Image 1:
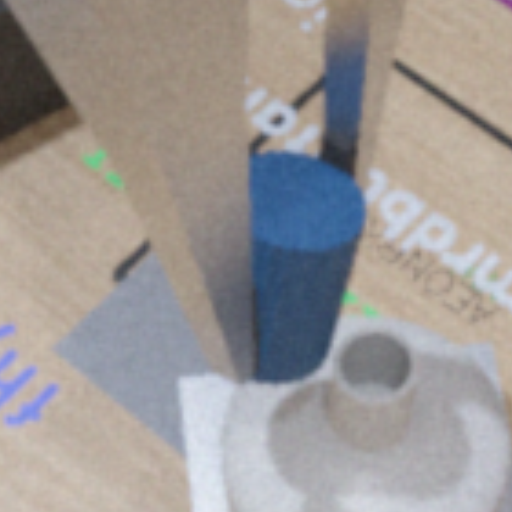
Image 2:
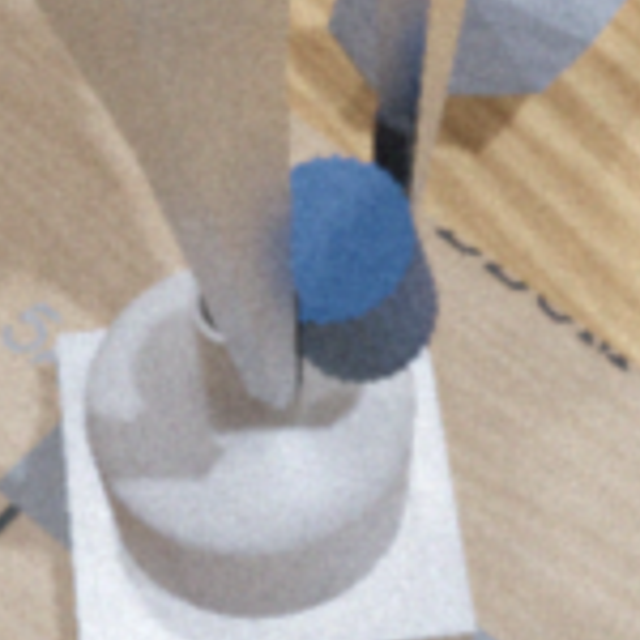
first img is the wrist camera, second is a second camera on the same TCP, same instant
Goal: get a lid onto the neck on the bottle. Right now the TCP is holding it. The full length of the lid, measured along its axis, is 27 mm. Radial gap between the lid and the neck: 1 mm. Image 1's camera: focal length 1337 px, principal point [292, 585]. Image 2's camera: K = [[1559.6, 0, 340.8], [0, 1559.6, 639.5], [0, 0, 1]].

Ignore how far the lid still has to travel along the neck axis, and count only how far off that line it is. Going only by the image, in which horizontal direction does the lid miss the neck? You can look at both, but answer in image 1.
Leftward
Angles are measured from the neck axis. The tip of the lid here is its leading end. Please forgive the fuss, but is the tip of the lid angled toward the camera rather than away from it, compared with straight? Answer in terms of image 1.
Yes
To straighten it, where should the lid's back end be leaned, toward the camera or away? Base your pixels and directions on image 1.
It should be leaned toward the camera.
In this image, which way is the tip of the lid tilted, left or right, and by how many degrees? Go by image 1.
Left, 9 degrees
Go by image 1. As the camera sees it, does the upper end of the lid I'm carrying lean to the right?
Yes
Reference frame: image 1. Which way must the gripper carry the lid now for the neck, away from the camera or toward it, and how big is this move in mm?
Toward the camera, 2.6 mm.
